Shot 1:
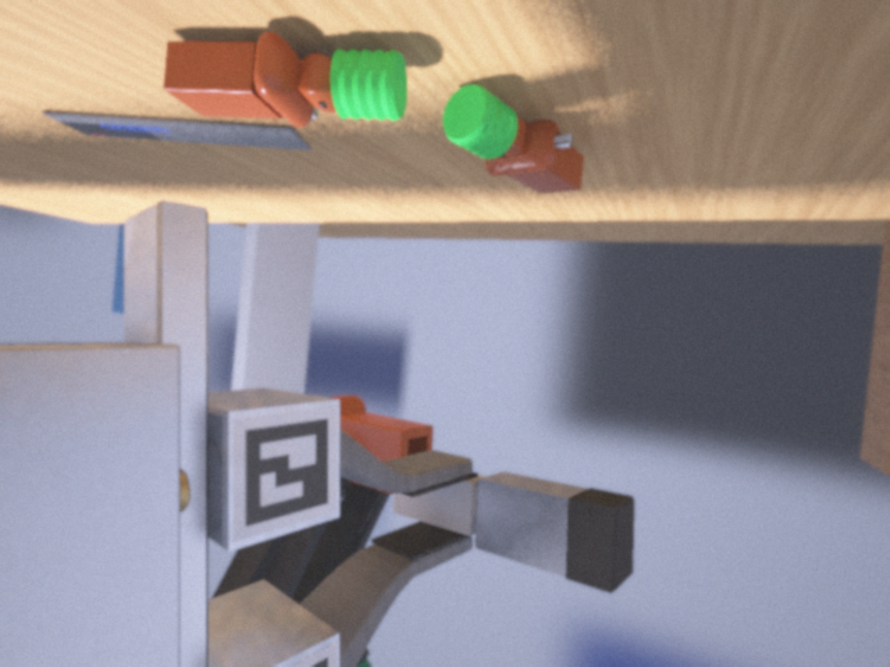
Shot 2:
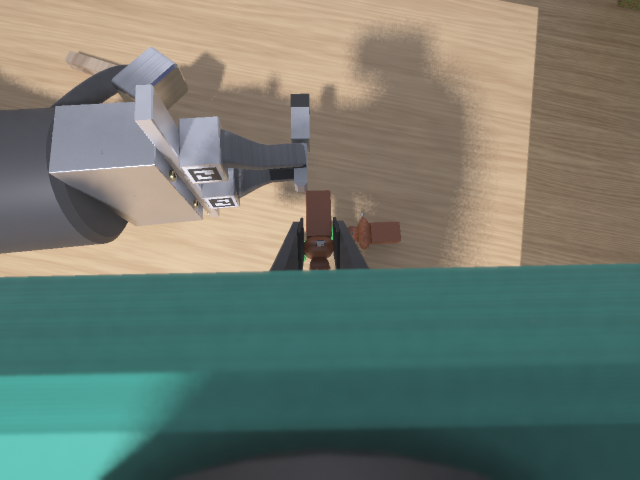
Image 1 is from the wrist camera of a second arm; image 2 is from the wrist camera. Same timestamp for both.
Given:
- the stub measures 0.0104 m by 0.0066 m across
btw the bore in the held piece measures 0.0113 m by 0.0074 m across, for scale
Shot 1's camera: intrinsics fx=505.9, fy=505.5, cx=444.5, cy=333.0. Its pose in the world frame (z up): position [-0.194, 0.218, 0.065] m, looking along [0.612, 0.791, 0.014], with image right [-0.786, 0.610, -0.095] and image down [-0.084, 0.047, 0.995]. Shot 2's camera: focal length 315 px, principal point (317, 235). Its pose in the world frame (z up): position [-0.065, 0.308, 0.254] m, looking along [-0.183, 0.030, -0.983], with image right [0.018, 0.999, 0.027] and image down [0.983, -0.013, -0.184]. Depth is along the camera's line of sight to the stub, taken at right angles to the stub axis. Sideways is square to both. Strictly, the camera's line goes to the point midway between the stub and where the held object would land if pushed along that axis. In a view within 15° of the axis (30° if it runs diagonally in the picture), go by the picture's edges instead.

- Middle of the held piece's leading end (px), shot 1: (417, 460)
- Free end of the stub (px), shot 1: (398, 484)
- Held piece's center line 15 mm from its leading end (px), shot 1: (374, 448)
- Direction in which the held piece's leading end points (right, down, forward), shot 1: [0.79, 0.04, -0.61]
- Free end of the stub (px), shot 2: (301, 189)
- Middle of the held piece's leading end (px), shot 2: (317, 195)
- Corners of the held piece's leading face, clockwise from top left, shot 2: (305, 190), (330, 190), (328, 200), (305, 200)
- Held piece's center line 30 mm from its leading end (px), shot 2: (318, 253)
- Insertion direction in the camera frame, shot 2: [-0.02, -0.97, 0.26]
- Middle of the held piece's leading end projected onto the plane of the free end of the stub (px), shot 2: (317, 192)
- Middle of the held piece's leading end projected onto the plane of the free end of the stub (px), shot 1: (423, 461)
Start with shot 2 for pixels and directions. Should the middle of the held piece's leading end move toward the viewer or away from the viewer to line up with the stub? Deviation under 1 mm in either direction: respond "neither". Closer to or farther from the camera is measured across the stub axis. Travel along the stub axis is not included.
Toward
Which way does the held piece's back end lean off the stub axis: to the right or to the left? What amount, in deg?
0 degrees
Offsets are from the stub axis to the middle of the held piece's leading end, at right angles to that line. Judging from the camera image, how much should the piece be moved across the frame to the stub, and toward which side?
8 mm toward the left
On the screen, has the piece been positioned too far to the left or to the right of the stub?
It has been positioned too far to the right.
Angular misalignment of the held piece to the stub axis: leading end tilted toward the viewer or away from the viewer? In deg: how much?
Toward, 2 degrees
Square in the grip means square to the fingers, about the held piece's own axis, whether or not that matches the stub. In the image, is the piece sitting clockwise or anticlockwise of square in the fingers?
clockwise
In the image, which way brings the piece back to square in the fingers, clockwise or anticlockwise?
anticlockwise
